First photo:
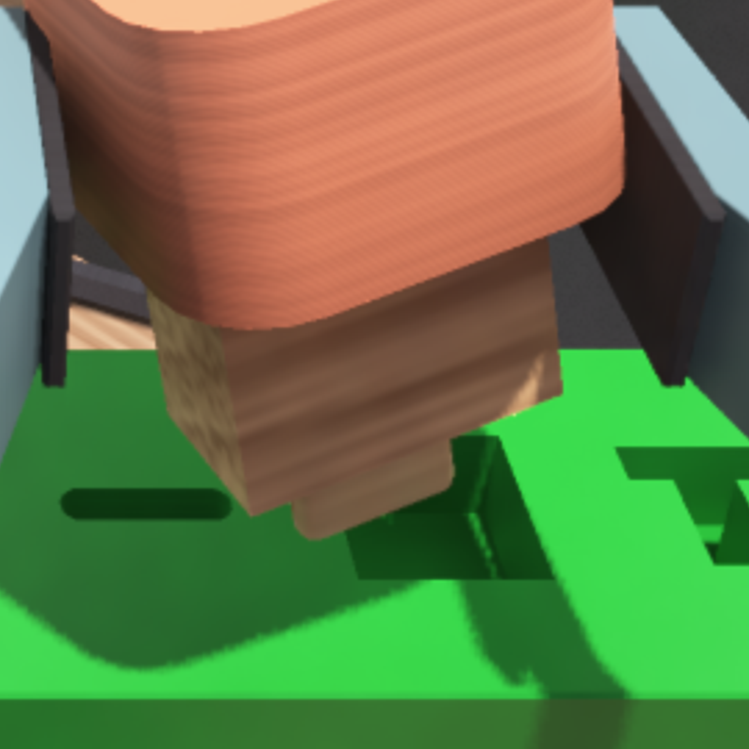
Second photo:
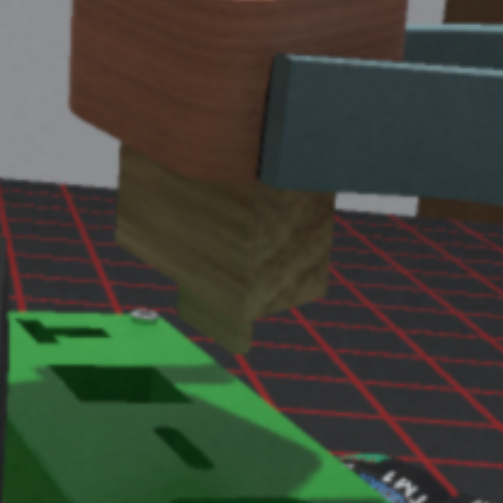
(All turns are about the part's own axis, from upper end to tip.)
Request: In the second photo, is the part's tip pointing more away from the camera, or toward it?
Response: Away

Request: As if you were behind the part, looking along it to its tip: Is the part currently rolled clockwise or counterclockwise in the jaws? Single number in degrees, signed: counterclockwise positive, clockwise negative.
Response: 17

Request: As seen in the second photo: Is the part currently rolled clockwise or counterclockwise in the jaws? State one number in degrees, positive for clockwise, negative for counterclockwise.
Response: -17
